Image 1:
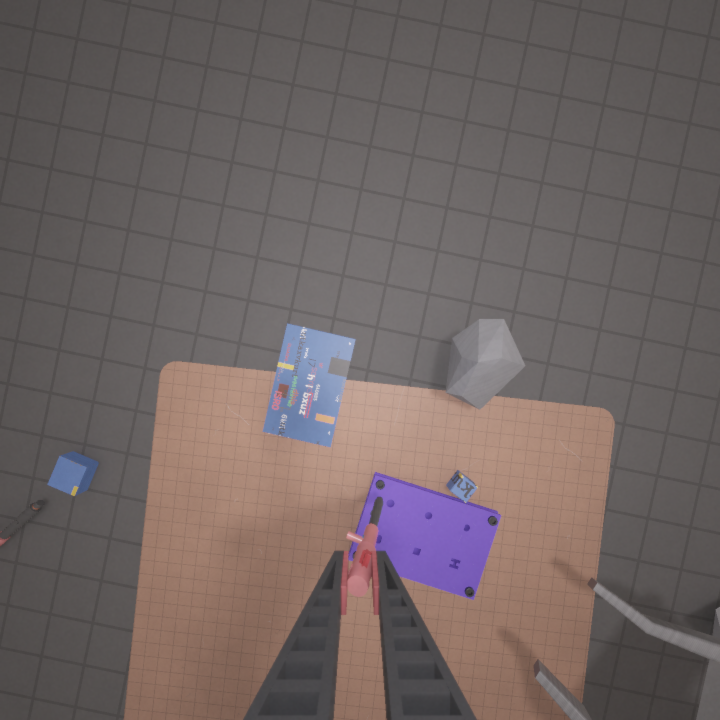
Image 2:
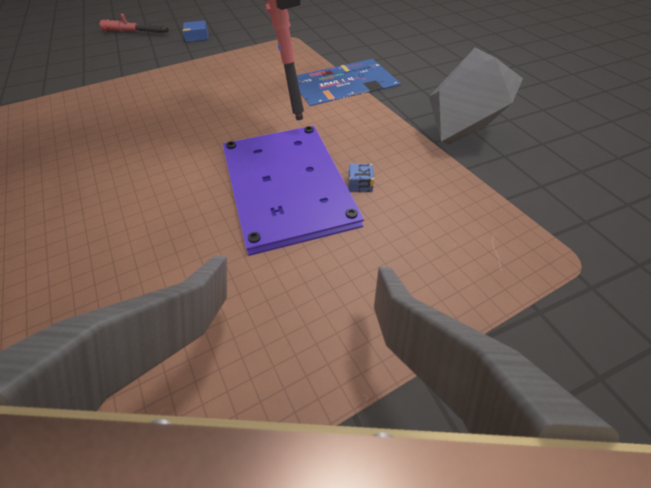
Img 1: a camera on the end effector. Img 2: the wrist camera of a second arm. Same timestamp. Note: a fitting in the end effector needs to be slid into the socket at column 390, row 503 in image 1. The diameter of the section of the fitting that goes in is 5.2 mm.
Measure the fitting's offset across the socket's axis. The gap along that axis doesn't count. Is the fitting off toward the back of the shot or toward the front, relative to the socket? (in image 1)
Toward the front
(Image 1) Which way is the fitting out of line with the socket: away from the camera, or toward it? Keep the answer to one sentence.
It is out of line toward the camera.
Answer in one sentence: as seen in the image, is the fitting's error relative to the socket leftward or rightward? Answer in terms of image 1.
Its error is leftward.
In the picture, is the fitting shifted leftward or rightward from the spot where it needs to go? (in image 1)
It's shifted leftward.
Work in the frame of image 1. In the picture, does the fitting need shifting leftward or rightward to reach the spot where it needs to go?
It needs shifting rightward.
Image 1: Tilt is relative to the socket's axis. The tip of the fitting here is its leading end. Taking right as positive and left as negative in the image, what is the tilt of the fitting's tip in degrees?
11°
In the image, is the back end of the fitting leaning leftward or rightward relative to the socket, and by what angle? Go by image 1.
Leftward, 11°
